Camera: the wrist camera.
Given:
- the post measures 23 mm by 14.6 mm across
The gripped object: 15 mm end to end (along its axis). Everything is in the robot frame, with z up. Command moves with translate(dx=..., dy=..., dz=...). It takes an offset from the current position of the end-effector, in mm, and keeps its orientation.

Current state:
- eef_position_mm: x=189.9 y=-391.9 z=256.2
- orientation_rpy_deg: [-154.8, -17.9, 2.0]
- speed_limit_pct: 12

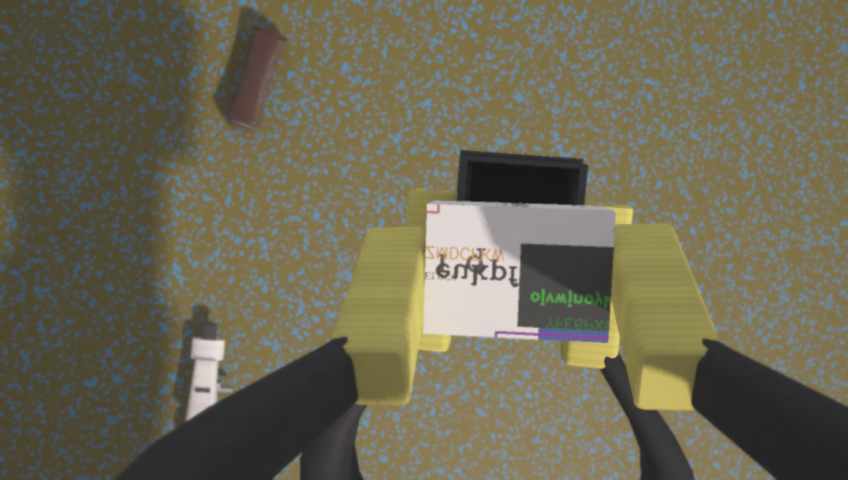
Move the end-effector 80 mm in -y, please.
translate(dx=0.0, dy=-80.0, dz=0.0)
